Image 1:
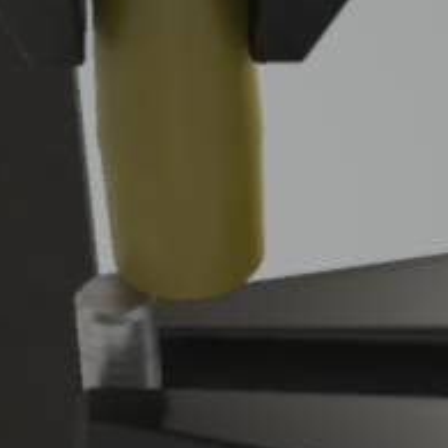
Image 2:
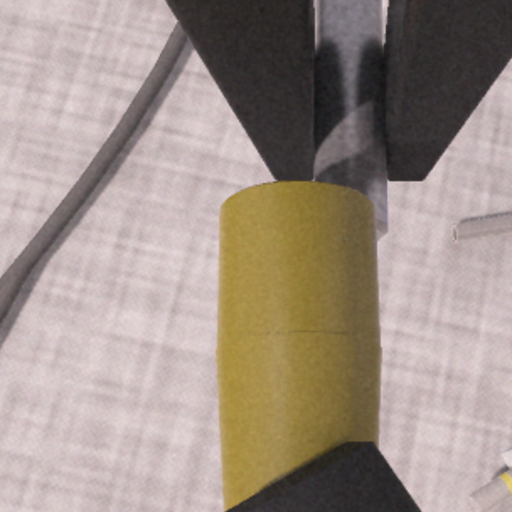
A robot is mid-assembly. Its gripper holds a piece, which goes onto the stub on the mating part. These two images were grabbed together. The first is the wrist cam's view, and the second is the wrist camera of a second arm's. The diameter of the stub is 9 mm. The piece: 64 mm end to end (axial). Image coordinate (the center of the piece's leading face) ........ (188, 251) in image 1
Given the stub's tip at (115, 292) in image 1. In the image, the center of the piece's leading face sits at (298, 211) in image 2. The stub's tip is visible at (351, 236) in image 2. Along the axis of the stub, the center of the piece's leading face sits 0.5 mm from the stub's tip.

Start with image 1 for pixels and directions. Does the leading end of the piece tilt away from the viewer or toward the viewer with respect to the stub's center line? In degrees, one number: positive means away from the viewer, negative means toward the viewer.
1
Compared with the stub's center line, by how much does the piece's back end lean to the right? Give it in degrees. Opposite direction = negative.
-2
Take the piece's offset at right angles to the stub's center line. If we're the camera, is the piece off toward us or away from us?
away from us
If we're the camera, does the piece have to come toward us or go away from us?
toward us
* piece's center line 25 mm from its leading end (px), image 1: (174, 54)
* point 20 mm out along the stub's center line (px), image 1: (104, 134)
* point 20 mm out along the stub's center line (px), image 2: (353, 400)
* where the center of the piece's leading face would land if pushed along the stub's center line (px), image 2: (298, 207)
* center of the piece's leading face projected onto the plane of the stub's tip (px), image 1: (189, 255)
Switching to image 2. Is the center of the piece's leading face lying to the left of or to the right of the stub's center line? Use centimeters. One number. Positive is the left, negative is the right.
0.61
